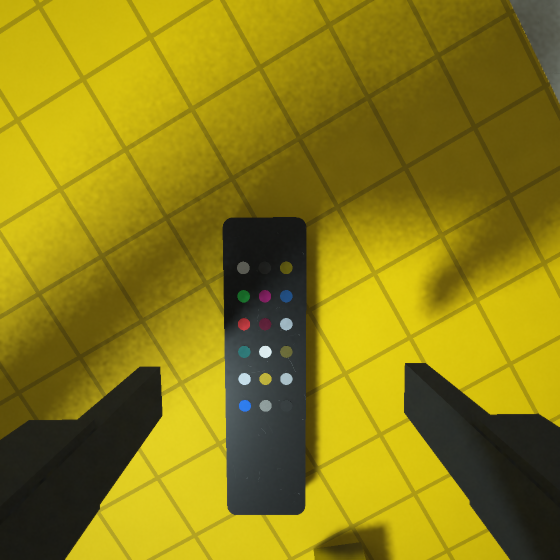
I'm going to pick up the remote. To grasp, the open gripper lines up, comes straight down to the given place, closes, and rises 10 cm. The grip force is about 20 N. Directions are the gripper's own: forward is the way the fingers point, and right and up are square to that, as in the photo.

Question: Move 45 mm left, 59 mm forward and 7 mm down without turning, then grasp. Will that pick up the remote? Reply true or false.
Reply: false

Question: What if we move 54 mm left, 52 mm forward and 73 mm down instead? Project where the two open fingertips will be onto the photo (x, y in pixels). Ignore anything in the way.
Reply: (107, 474) and (284, 472)

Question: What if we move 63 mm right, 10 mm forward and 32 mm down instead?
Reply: (302, 445) and (527, 443)

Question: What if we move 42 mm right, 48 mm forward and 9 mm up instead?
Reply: (262, 342) and (449, 339)

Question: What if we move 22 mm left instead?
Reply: (112, 391) and (354, 388)

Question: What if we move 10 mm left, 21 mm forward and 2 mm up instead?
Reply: (154, 370) and (369, 367)

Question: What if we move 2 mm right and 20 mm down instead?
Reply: (167, 433) and (406, 430)

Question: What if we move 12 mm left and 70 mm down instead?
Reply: (141, 536) and (374, 533)

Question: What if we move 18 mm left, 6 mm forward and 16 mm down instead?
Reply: (129, 418) and (360, 415)
